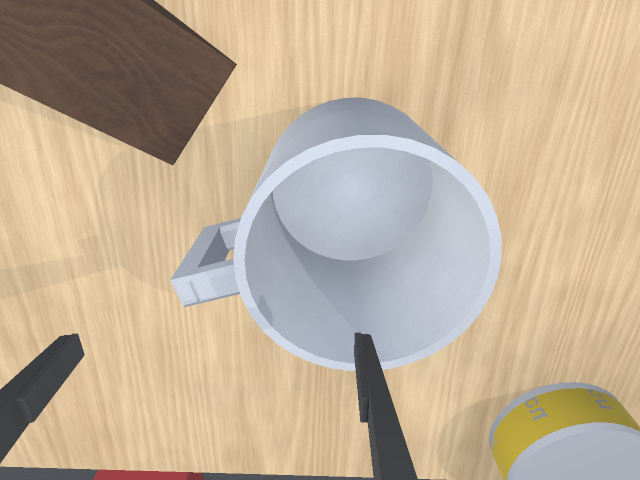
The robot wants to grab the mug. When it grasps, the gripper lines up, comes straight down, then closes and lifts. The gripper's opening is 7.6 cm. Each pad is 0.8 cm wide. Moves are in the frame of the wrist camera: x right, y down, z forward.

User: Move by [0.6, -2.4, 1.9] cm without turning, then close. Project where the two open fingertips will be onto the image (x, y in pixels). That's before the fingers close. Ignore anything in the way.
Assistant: [133, 255] and [368, 254]

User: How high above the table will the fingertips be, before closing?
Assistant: 7.6 cm

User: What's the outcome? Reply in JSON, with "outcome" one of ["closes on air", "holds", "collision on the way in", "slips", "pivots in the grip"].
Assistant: {"outcome": "holds"}
